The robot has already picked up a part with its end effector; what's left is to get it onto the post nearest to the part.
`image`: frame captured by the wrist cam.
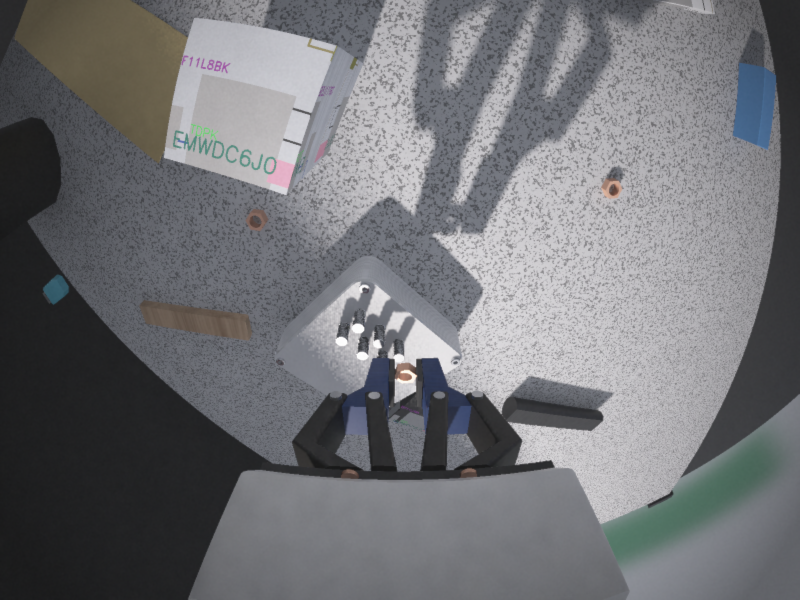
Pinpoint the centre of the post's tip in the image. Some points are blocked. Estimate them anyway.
[398, 358]
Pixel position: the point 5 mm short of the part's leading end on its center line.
[405, 376]
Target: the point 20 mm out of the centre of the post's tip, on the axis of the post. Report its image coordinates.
[398, 389]
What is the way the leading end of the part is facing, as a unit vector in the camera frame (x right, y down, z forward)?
[0.07, -0.64, 0.77]
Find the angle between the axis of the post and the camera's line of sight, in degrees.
46
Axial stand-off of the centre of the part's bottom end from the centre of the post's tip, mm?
6.9 mm
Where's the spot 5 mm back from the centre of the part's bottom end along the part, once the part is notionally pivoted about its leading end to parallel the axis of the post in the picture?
[405, 376]
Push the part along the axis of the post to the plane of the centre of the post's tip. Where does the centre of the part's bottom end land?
[405, 358]
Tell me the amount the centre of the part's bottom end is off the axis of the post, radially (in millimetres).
3.4
